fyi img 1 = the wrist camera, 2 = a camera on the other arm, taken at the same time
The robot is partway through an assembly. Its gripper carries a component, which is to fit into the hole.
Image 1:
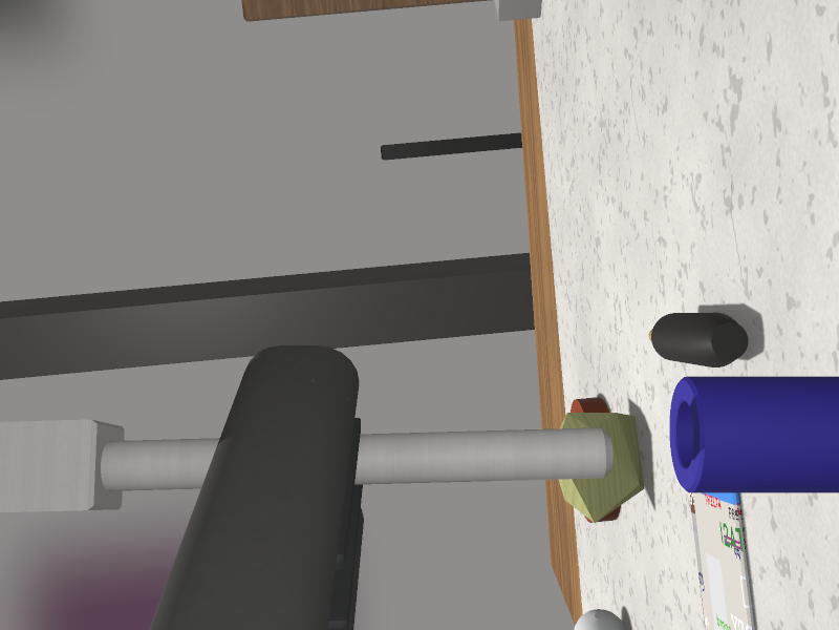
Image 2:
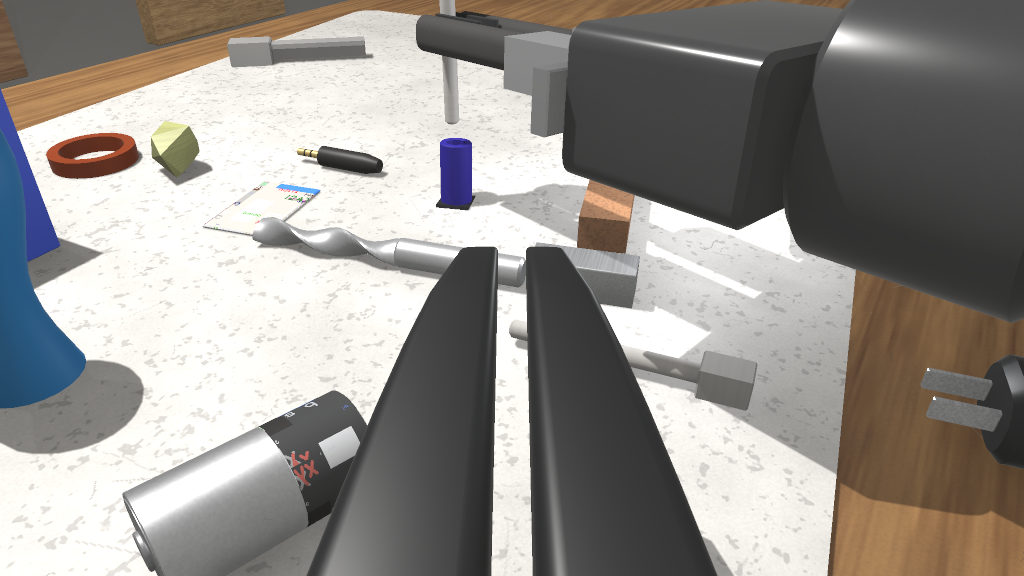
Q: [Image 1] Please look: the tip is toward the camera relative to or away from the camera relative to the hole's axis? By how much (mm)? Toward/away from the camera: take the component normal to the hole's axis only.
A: away, 1 mm
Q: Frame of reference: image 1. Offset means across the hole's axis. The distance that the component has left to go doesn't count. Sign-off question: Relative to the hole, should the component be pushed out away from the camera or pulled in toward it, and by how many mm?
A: In toward the camera, 1 mm
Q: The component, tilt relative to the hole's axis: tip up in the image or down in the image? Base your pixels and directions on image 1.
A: up
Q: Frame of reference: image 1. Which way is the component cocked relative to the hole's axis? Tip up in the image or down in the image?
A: up
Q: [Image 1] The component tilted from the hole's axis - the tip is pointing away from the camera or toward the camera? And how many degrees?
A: toward, 1 deg
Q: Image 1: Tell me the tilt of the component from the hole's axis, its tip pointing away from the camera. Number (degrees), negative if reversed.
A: -1
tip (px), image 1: (609, 452)
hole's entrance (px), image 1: (683, 434)
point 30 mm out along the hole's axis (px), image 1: (429, 434)
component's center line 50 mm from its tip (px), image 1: (191, 463)
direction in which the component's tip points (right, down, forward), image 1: [1.00, -0.03, -0.02]
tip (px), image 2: (452, 122)
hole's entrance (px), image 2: (455, 142)
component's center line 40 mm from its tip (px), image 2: (448, 21)
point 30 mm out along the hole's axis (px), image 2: (455, 69)
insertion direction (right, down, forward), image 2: [-0.03, 0.88, 0.47]
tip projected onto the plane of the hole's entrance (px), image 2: (452, 143)
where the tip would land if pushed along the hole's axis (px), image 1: (682, 452)
